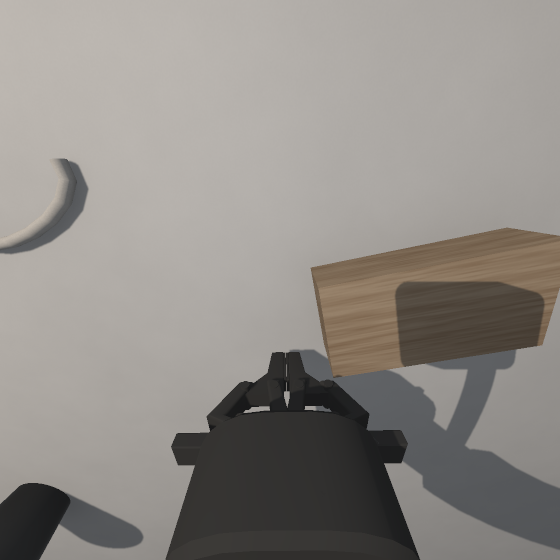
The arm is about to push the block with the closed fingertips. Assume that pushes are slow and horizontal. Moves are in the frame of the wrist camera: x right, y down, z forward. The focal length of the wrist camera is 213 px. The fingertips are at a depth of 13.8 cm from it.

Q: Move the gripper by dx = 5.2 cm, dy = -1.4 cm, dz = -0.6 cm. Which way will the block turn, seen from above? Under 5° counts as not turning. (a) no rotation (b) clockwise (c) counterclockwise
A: c

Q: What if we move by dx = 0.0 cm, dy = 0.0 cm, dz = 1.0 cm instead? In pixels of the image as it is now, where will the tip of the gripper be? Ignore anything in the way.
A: [285, 352]
